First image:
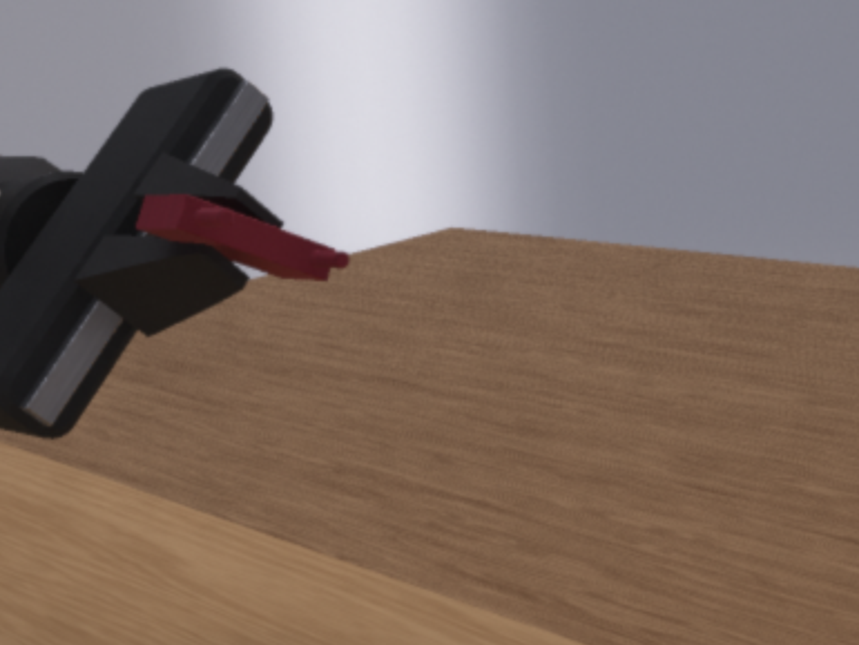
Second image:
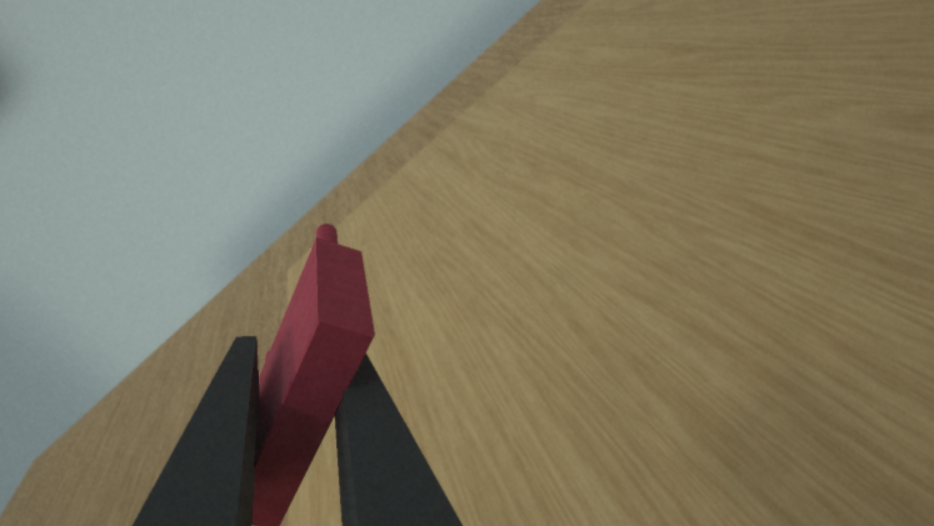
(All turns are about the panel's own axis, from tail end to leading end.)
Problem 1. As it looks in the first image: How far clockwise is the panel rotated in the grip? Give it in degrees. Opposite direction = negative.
-19
